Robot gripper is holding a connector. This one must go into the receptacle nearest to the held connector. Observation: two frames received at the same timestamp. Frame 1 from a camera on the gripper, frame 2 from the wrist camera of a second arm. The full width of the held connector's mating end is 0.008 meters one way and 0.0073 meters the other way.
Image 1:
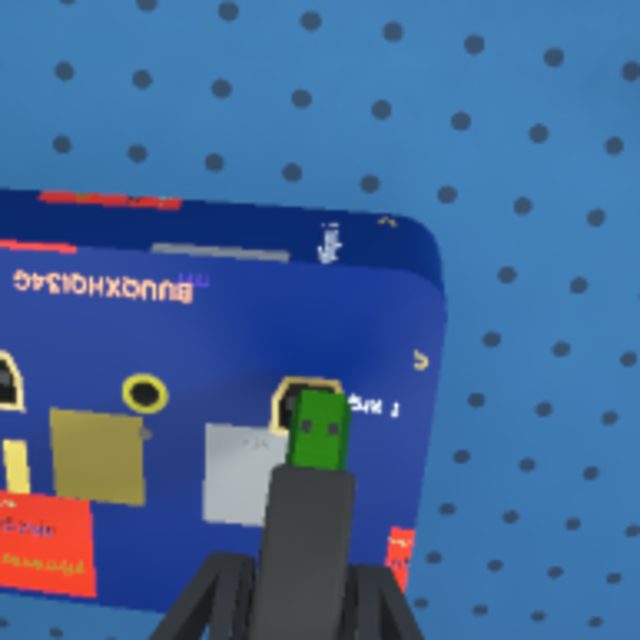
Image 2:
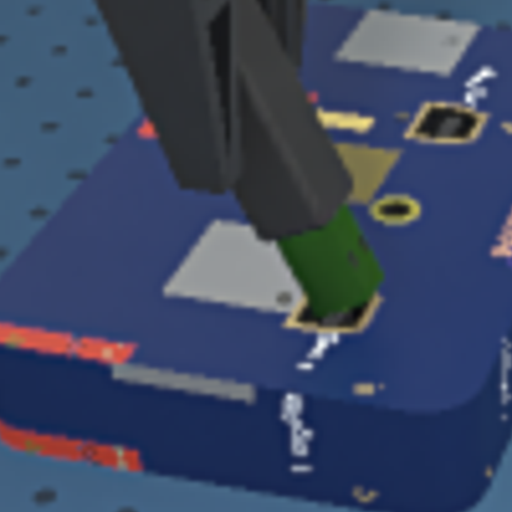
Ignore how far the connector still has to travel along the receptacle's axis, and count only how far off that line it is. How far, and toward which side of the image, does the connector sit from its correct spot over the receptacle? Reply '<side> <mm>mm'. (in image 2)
right 2.3mm

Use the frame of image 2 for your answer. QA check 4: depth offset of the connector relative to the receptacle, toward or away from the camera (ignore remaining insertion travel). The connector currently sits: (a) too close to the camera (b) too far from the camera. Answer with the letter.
a

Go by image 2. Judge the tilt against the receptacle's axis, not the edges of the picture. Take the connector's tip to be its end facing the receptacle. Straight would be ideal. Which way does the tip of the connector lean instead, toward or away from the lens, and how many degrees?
Toward the lens, 12°

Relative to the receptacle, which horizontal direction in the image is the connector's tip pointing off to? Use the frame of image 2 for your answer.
Right

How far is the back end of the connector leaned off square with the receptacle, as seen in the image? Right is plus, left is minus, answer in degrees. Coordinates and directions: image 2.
-22°
